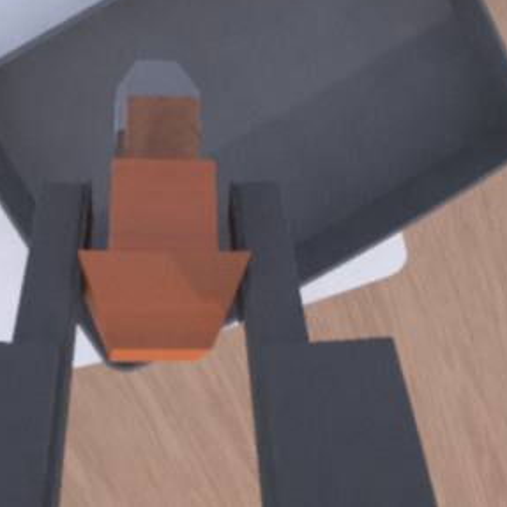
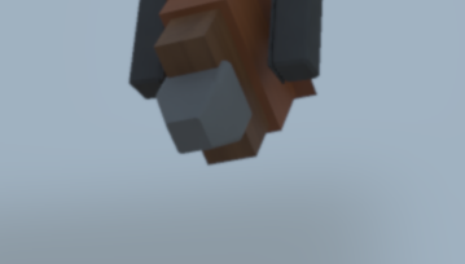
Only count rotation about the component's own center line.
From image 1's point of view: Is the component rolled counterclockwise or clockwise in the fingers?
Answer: clockwise
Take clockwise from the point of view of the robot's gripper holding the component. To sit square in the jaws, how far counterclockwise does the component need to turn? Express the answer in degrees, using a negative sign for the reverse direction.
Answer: 4
